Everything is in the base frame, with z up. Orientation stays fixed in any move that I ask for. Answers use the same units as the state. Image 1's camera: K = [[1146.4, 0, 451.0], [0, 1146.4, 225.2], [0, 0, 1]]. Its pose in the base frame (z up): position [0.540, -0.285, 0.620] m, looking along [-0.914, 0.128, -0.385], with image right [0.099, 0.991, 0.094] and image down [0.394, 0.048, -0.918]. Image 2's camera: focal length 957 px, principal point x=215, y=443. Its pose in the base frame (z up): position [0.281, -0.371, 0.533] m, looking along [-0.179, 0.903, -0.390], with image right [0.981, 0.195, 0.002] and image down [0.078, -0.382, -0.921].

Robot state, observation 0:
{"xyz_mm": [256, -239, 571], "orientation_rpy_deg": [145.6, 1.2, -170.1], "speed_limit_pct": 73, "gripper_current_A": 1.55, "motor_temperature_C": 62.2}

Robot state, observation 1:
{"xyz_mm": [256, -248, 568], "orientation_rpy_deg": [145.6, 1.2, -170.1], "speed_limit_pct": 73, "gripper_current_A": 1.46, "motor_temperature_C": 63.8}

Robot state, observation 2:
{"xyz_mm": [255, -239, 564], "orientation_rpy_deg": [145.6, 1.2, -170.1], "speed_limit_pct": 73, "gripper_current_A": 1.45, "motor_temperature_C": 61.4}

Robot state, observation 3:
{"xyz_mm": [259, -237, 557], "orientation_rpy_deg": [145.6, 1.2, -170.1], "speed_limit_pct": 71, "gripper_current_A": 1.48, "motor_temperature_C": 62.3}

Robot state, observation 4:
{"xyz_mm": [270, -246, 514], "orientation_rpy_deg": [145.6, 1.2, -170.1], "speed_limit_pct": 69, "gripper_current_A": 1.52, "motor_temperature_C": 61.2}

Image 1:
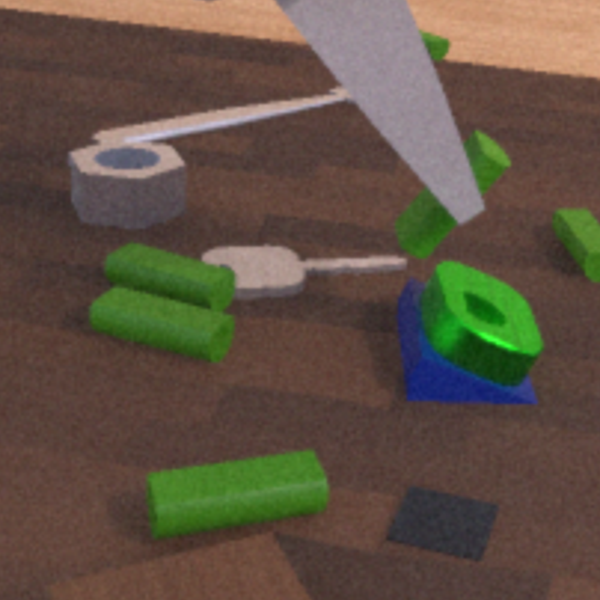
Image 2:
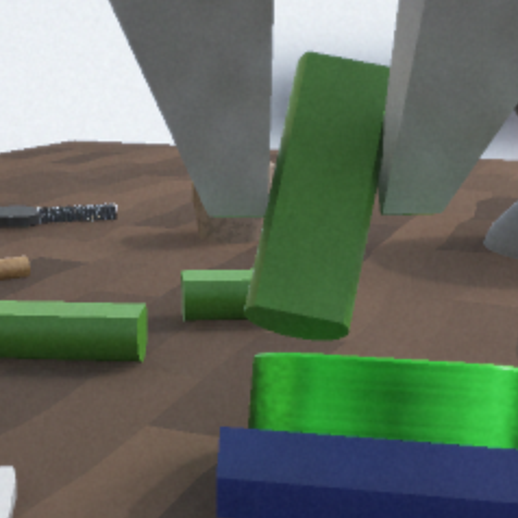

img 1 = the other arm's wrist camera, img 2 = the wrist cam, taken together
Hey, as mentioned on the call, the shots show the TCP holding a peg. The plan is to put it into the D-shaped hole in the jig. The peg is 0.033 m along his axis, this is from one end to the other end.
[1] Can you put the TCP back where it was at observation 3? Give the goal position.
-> [259, -237, 557]
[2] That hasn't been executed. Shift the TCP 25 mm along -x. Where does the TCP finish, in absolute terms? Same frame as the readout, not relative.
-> [245, -246, 514]
